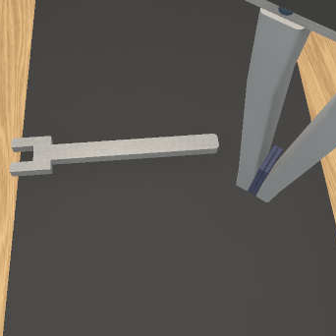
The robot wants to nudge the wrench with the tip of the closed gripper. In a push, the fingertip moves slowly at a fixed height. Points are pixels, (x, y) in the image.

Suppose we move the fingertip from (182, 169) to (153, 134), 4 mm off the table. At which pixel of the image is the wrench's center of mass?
(105, 150)

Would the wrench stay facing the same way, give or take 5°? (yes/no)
no
